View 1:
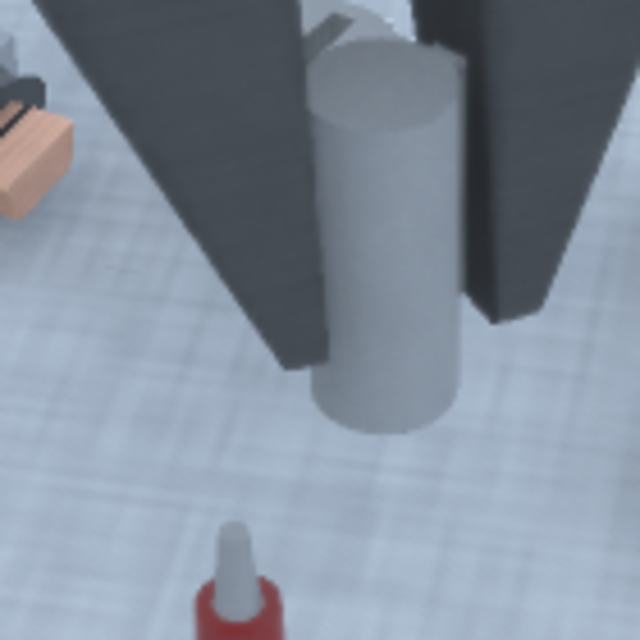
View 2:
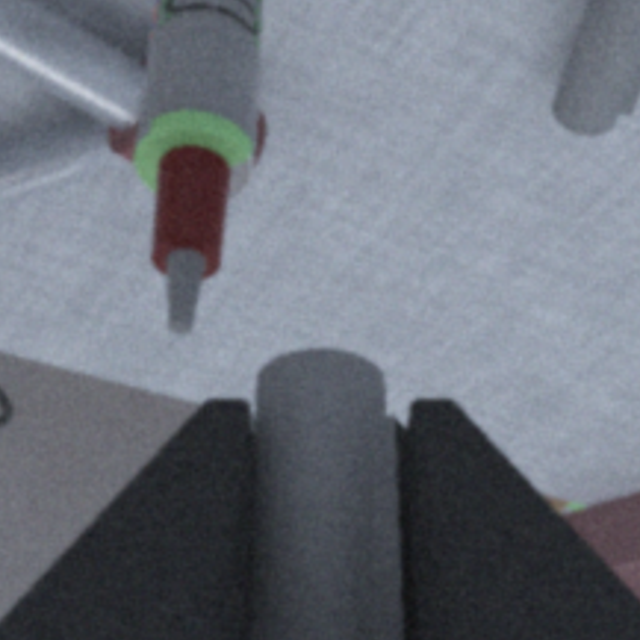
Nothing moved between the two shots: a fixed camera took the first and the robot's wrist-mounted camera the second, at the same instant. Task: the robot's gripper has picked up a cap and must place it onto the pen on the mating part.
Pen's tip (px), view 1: [233, 531]
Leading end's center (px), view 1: [384, 386]
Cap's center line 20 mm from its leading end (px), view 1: [381, 210]
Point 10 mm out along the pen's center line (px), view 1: [228, 447]
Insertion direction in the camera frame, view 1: [0.03, 0.79, 0.61]
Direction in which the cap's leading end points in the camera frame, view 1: [0.03, 0.79, 0.61]
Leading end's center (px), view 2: [320, 380]
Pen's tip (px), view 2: [180, 328]
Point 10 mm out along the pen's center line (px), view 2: [172, 408]
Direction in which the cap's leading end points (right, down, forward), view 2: [0.00, -0.86, 0.50]
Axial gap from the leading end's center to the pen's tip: 9.0 mm
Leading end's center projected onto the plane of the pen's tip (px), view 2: [321, 307]
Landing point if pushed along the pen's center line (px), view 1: [385, 461]
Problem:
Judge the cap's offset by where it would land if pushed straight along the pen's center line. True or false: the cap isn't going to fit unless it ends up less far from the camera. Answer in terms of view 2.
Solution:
False
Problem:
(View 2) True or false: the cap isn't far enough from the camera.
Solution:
True
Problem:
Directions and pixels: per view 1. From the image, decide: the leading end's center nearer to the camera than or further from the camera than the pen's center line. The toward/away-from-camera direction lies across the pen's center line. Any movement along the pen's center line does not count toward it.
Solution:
Further
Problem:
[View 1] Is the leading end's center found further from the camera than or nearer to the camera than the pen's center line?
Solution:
Further
